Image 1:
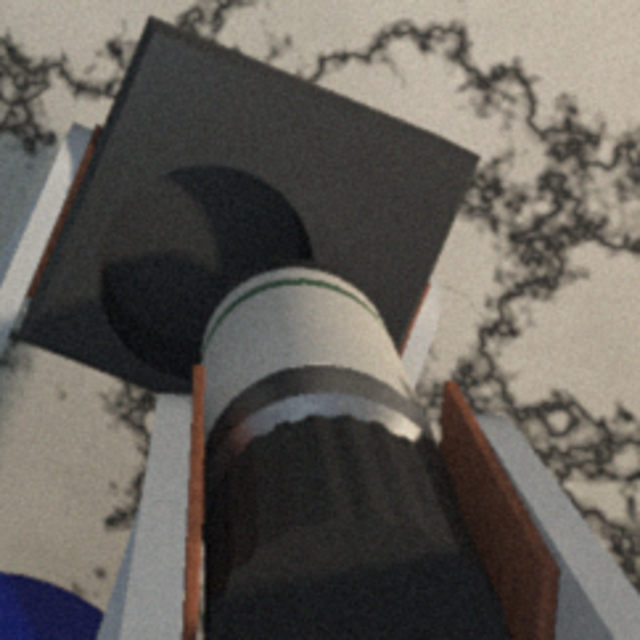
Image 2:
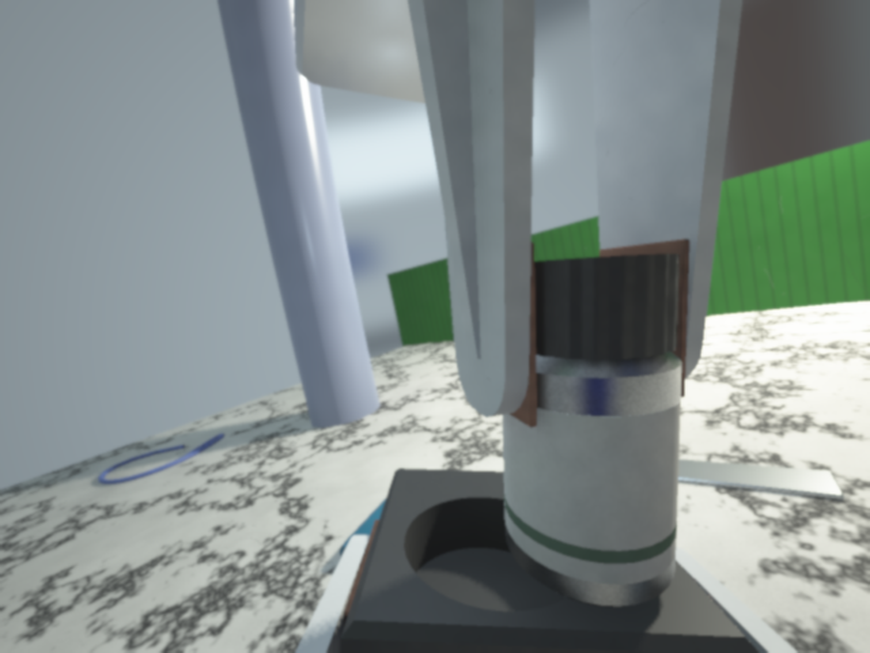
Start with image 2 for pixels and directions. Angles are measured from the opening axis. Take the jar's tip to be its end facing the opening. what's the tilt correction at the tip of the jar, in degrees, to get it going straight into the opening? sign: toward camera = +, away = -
+5.2°
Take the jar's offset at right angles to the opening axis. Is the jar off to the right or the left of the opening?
It's off to the right.
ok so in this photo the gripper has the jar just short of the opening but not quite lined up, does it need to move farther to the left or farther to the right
farther to the left
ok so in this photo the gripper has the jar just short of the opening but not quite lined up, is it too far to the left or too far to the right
too far to the right
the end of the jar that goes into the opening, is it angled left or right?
right
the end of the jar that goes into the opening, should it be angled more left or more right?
left
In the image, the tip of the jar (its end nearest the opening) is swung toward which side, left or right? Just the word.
right
